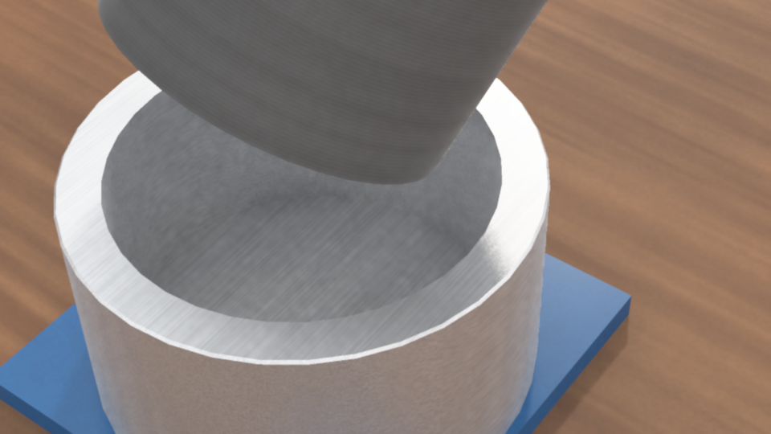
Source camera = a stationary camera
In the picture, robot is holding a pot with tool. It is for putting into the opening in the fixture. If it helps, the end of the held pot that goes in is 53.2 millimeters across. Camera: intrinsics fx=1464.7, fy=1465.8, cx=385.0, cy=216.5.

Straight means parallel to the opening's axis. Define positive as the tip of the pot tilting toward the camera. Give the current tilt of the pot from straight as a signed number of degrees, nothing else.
15

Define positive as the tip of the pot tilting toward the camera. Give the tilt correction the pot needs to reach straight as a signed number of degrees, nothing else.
-15

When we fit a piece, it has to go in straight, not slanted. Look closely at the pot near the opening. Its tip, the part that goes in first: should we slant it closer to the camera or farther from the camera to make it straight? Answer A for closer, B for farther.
B

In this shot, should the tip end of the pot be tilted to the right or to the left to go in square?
It should be tilted to the right.

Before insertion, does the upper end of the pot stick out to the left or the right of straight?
right

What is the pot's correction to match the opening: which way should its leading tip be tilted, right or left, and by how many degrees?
Right, 30 degrees

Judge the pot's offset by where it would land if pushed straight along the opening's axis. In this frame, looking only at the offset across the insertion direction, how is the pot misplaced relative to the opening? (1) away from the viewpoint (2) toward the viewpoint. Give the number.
1

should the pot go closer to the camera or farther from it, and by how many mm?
closer to the camera, 5 mm

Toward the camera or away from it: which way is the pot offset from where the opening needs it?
Away

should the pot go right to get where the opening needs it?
yes

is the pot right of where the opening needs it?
no
